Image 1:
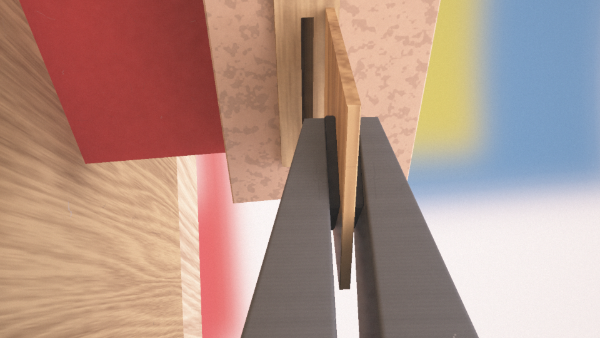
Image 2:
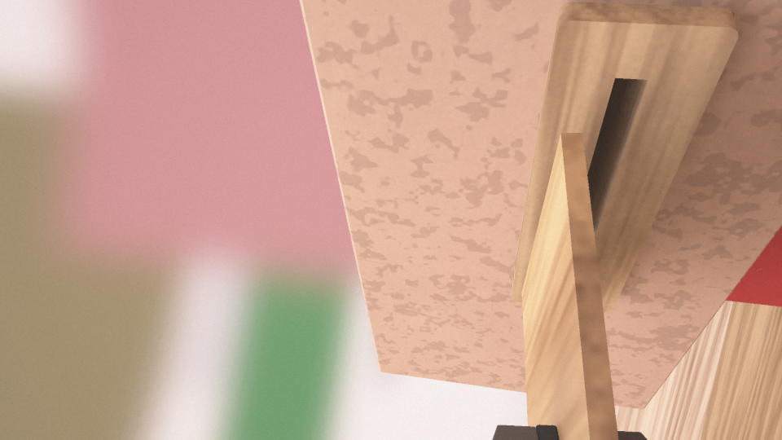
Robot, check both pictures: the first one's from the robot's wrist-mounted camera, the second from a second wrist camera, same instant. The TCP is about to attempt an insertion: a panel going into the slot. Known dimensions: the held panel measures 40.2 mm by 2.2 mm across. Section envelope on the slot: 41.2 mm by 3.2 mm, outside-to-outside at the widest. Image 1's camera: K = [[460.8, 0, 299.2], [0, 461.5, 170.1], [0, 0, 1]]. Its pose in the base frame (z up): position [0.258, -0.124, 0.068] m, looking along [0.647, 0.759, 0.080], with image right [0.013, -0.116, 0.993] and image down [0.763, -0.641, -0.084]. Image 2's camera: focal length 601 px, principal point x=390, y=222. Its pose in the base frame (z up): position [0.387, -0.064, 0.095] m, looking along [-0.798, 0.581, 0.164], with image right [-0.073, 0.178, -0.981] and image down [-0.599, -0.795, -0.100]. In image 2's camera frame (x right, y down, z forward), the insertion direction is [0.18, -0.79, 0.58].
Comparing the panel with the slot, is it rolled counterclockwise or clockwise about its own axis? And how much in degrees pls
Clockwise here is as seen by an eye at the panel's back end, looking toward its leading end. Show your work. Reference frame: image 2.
Across its leading end, its midline runs from x=536, y=228 to x=553, y=228
Matched to the slot, that would run from x=536, y=228 to x=553, y=228
So it's rolled about 0°
So: 0 deg
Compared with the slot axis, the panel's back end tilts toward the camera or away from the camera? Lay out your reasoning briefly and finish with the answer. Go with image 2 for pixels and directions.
If it were straight, the panel would be seen about 53° from end-on
It's seen about 60° from end-on
Its back end leans 60 - 53 = 7° away from the camera, so its leading end points toward the camera
So: Away
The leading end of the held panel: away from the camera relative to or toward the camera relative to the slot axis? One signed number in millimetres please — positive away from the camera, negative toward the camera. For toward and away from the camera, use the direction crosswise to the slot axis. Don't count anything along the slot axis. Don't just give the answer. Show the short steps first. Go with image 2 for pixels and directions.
Image 2: leading end at x=545, y=228, slot at x=592, y=204
Image 1: leading end at x=328, y=83, slot at x=307, y=90
Let g be the gap along the axis, d the offset away from image 2's camera, and s the offset to the right in image 2
s ≈ -5.8 mm
In image 2 it looks 3.0 mm out along the axis: 0.78 g + 0.63 d + 0.03 s = 3.0
In image 1 it looks -0.3 mm out along the axis: 0.52 g - 0.85 d - 0.05 s = -0.3
Solving: g = 2.3 mm, d = 2.1 mm
So: 2.1
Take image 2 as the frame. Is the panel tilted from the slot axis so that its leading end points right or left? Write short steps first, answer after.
Leading end at x=545, y=228
20 mm back along its center line: x=556, y=378
If it were straight, that would be at x=540, y=370
The difference has a component of 15.1 px right
At about 9.07 px/mm, that's 15.1 / 9.07 = 1.7 mm
Its back end leans asin(1.7 / 20) = 5° that way, so its leading end points left
So: Left
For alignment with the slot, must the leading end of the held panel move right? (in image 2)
Yes
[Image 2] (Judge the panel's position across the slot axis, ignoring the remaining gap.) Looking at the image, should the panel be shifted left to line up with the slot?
No
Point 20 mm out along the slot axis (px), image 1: x=317, y=131
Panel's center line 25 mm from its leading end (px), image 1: x=335, y=128
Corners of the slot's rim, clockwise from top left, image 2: x=615, y=77, x=648, y=79, x=577, y=287, x=555, y=285
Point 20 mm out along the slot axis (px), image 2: x=595, y=346
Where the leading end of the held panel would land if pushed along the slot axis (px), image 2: x=545, y=214
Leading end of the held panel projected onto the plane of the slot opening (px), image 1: x=327, y=79
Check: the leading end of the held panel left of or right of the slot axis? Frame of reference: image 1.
Right
